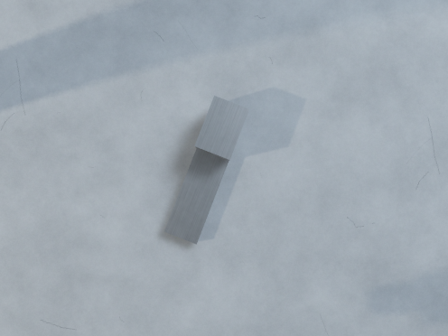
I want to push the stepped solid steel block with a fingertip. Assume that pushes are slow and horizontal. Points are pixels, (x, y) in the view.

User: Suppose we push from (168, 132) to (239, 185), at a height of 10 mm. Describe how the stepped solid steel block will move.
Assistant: It slides, and turns counterclockwise by about 30° (seen from above).
